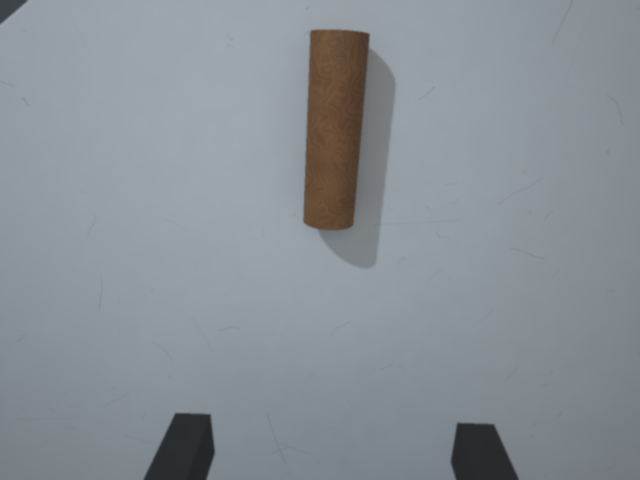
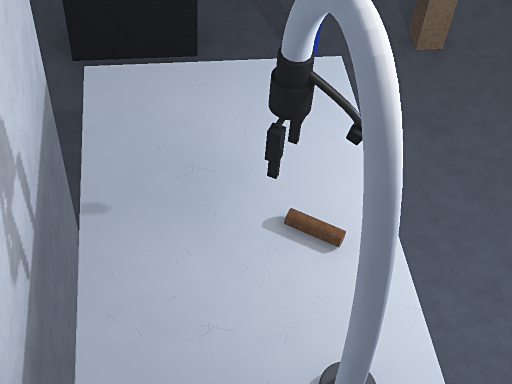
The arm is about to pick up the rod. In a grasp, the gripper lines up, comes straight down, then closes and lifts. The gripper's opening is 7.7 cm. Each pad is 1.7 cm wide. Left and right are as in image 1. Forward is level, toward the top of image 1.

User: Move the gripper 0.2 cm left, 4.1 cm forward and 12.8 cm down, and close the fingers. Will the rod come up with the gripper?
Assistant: No.

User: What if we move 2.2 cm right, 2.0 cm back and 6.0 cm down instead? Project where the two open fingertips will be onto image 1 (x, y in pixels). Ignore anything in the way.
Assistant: [299, 363] and [461, 368]

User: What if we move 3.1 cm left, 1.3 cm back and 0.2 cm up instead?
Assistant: [125, 461] and [355, 470]

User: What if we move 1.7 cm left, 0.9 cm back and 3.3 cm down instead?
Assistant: [197, 380] and [385, 387]

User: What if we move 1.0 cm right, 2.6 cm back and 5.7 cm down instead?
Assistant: [272, 376] and [435, 381]

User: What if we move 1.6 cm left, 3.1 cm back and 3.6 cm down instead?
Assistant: [207, 416] and [383, 422]

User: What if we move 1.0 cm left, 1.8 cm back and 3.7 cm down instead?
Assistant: [220, 391] and [401, 397]
